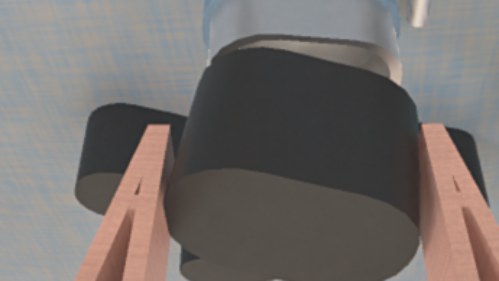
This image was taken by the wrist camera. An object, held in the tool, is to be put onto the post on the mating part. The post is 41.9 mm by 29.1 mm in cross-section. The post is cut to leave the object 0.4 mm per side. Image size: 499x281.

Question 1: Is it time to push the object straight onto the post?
No. Swing the object's tail end 8° right and 7° away from the camera, pivoting on its leading end. Twist it 5° counterclockwise, as seen from its tail end. Then push it straight on.
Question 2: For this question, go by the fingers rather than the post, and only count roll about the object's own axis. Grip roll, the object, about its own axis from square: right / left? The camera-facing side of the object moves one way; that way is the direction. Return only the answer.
right
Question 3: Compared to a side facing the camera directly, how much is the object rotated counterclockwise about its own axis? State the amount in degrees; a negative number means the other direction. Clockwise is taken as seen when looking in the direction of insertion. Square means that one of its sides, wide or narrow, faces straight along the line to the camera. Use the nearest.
-9
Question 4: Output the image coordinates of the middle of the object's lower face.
(306, 115)
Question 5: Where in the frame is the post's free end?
(304, 82)
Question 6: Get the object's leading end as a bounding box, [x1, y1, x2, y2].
[196, 46, 416, 172]
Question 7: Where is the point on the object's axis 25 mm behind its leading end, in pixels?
(292, 213)
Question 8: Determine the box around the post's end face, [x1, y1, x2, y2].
[207, 34, 401, 123]
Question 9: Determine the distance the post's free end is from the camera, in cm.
15.1 cm
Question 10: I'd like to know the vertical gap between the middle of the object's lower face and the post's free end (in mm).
8.7 mm
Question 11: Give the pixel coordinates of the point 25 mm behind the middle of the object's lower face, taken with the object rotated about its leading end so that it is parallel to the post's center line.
(311, 222)
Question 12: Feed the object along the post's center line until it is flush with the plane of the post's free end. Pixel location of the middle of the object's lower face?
(304, 82)
